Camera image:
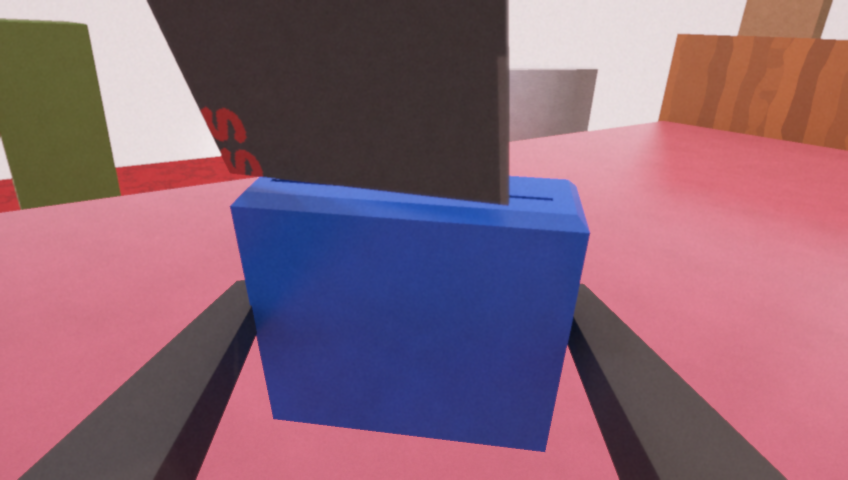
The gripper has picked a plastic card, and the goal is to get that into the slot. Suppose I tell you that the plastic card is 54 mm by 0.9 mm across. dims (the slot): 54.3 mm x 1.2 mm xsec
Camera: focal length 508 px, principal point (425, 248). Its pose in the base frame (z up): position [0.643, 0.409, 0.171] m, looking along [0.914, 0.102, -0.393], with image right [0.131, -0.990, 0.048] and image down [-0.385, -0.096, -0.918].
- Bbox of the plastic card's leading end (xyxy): [236, 172, 501, 205]
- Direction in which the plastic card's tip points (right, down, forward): [0.12, 0.70, 0.70]
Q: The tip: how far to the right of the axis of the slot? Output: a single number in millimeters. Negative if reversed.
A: -9.1
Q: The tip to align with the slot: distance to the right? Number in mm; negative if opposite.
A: 9.1
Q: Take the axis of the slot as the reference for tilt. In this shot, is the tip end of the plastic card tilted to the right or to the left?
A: It's tilted to the right.
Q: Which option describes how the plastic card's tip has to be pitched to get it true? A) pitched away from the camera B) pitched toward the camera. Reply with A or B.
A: B
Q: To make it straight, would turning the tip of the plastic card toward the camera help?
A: Yes
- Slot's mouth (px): (407, 189)
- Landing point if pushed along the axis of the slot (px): (358, 202)
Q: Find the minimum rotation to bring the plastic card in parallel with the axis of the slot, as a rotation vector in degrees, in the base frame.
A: [6, 15, 1]
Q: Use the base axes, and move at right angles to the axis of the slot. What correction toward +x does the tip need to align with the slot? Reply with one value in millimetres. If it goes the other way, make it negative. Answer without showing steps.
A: 6.9
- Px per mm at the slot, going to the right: 5.3
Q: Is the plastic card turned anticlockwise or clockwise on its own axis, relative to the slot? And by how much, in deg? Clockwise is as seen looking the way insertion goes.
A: Clockwise, 11°
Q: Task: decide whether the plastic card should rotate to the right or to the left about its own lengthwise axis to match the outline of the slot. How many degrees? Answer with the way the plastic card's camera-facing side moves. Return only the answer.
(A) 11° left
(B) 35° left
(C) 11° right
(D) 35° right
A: C
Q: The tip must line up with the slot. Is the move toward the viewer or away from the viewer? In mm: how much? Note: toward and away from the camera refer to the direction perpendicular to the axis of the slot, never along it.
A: Away, 5.1 mm
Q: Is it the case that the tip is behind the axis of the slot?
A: No
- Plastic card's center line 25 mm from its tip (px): (320, 49)
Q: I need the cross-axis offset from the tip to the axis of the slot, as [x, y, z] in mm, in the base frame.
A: [6.9, -7.8, 1.1]
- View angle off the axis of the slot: 66°
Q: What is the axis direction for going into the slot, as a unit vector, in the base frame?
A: [0.14, -0.02, -0.99]
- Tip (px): (357, 187)
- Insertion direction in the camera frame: [-0.01, 0.86, 0.51]
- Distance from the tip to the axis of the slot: 10.5 mm
